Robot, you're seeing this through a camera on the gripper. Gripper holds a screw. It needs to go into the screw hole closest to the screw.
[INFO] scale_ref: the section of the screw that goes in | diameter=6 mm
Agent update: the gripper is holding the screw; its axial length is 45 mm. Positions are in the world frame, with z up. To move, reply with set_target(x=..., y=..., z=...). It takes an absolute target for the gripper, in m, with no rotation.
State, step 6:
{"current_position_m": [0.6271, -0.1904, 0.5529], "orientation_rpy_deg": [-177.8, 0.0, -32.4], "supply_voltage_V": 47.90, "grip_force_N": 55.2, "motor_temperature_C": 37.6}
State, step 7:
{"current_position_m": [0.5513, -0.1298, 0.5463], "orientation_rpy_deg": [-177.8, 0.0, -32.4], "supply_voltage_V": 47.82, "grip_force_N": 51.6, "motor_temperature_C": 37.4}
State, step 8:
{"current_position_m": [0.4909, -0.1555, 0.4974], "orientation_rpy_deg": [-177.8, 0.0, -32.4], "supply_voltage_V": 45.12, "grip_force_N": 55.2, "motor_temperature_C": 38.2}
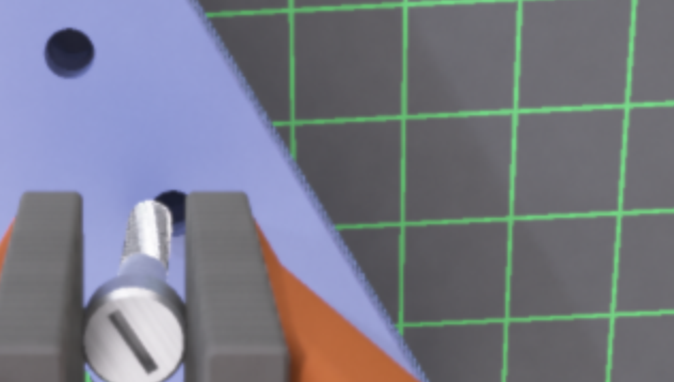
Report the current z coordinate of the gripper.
0.4974
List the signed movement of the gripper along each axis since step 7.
[-0.0604, -0.0257, -0.0489]
